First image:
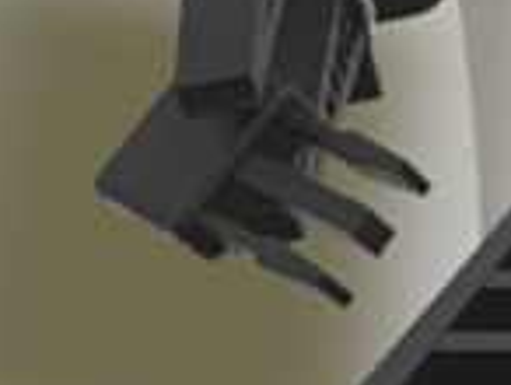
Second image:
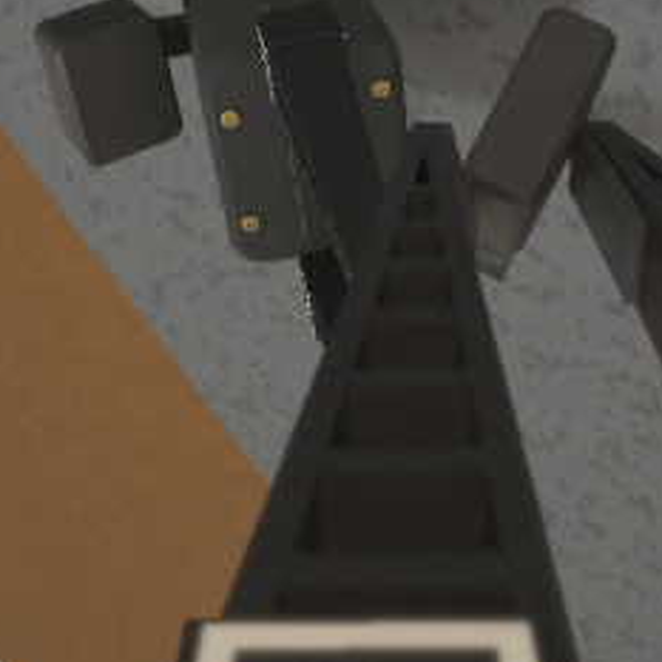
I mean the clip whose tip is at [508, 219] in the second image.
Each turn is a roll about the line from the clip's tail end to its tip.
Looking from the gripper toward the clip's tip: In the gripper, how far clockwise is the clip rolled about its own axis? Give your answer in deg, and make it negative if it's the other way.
28

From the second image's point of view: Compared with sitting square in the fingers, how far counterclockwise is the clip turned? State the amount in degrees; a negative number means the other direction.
-28

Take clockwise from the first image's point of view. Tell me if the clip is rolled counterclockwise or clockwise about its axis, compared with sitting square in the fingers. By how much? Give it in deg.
Counterclockwise, 28 degrees
